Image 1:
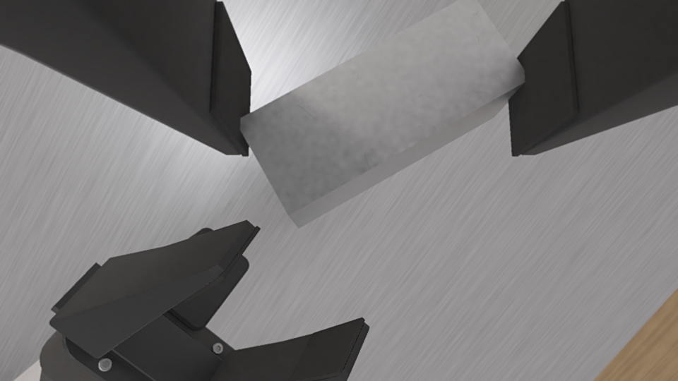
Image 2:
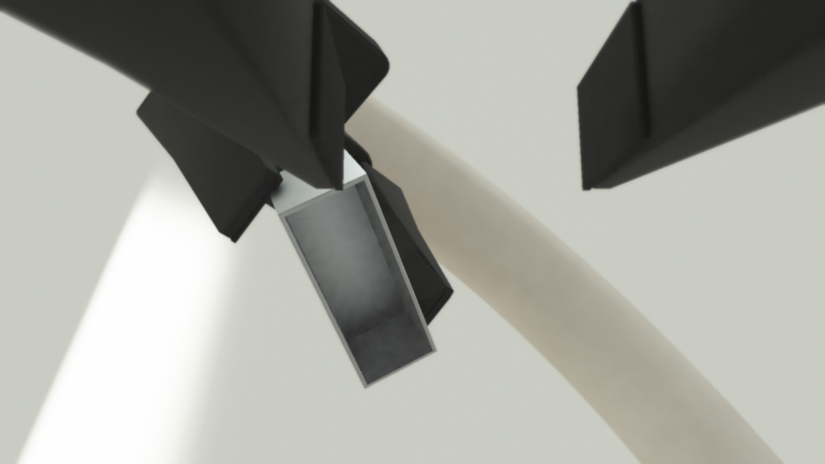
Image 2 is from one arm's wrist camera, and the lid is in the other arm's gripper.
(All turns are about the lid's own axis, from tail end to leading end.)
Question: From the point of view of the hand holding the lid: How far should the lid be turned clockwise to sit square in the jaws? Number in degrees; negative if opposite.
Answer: 30
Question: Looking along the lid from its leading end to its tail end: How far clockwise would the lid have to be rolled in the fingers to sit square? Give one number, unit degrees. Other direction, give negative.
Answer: -30
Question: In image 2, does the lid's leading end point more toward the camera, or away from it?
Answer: Toward
